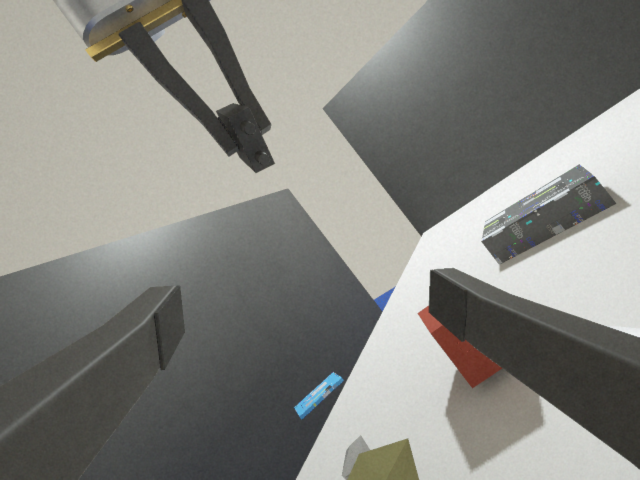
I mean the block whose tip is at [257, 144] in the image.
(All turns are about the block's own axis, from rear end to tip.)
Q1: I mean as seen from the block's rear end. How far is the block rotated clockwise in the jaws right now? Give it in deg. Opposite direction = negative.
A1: -7
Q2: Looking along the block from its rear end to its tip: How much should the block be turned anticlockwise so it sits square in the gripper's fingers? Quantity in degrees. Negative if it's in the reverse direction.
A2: -7
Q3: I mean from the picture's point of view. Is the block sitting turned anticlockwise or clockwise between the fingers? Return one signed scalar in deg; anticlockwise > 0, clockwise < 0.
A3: -7
